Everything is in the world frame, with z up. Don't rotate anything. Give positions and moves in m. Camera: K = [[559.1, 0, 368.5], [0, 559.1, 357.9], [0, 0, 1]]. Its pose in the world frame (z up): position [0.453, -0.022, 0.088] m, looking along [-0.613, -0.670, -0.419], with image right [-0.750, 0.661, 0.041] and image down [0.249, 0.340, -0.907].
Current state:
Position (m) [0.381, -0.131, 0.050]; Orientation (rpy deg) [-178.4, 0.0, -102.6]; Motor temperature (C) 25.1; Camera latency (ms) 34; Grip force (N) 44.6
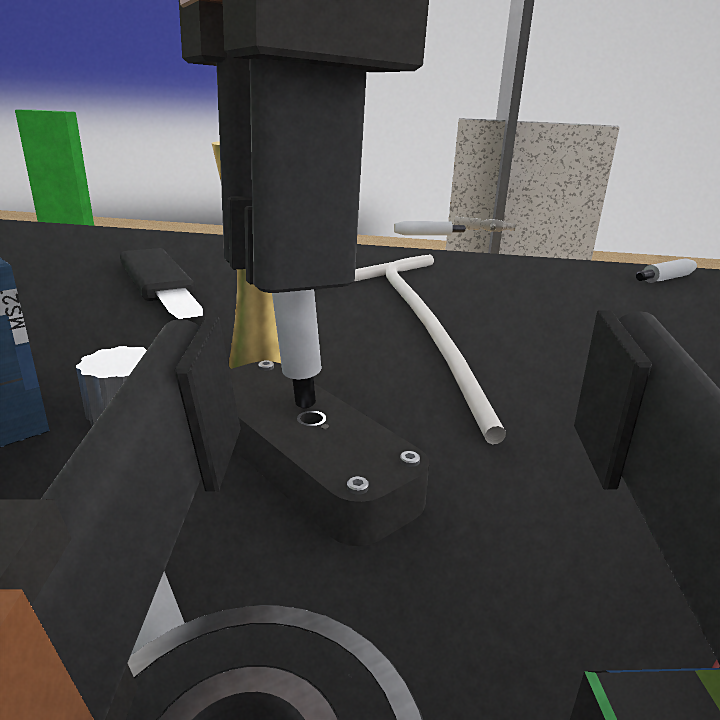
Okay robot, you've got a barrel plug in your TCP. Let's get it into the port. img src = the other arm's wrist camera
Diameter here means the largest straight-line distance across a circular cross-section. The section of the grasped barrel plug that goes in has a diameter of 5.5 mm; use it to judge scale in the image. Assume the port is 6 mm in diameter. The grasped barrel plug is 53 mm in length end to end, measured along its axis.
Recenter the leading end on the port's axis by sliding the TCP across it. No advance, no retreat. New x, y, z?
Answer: [0.383, -0.125, 0.050]
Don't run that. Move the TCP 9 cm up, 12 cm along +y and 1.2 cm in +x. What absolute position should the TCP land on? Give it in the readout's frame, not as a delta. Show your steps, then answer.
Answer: Now at [0.381, -0.131, 0.050]
Move by [0.012, 0.120, 0.090]
x: 0.381 + 0.012 = 0.393
y: -0.131 + 0.120 = -0.011
z: 0.050 + 0.090 = 0.140
So: [0.393, -0.011, 0.140]
